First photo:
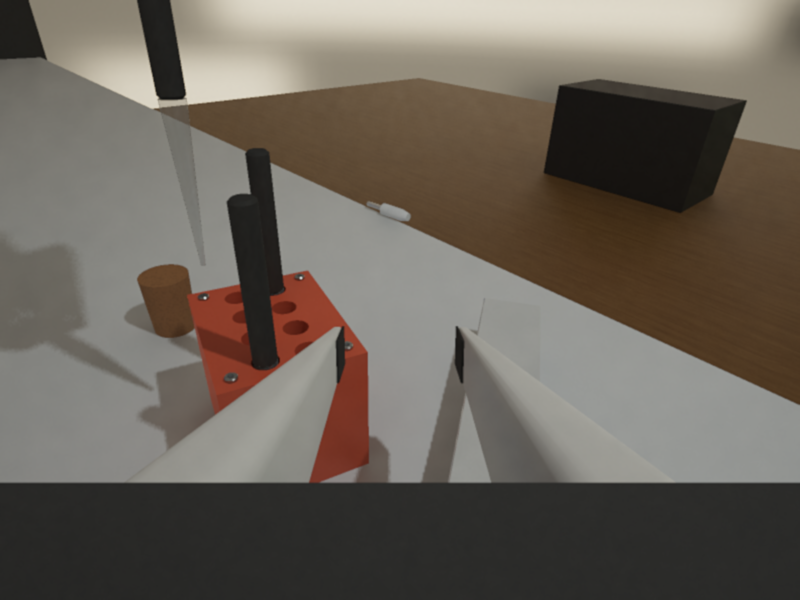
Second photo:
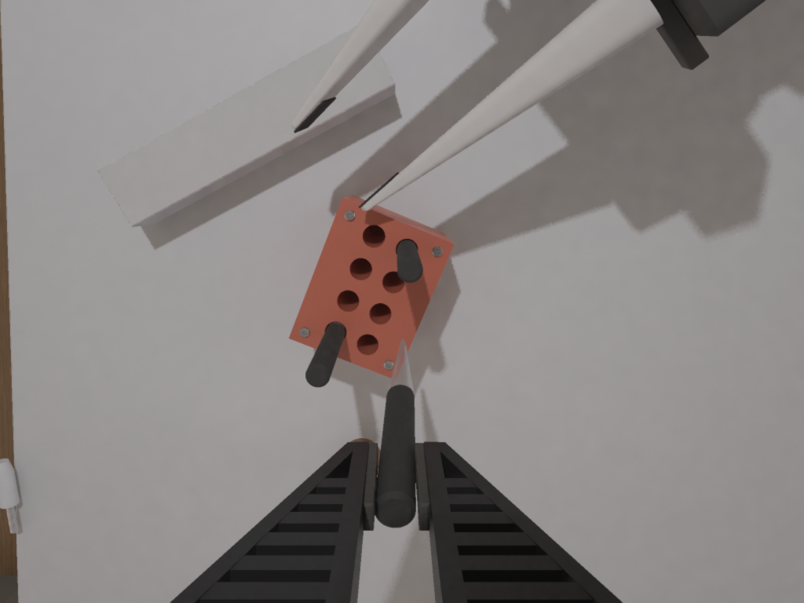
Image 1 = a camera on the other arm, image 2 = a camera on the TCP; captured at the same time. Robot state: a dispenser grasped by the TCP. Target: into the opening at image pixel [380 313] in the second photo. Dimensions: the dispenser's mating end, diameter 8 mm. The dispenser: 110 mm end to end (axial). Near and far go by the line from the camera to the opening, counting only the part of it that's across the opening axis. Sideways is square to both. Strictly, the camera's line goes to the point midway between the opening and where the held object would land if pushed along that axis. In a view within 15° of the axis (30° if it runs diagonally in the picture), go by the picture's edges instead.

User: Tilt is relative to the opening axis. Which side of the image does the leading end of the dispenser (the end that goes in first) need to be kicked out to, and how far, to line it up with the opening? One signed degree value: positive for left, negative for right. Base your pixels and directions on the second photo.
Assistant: 1.5°
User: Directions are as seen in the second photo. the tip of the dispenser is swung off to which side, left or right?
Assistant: right
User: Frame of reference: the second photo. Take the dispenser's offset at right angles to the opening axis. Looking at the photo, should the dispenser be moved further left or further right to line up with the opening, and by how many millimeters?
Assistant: Further left, 10 mm
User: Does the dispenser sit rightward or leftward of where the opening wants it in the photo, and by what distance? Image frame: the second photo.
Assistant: Rightward, 10 mm
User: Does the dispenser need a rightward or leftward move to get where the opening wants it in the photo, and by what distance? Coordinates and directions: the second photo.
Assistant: Leftward, 10 mm
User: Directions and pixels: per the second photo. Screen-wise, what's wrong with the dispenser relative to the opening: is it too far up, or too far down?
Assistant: It's too far down on the screen.
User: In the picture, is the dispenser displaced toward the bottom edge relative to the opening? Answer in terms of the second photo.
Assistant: Yes
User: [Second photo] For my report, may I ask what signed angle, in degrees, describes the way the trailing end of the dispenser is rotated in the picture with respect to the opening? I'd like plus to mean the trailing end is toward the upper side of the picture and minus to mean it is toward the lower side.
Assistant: -1.6°
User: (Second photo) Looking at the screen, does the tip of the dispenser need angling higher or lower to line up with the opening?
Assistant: Lower
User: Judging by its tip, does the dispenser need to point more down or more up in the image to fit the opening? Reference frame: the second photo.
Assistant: down
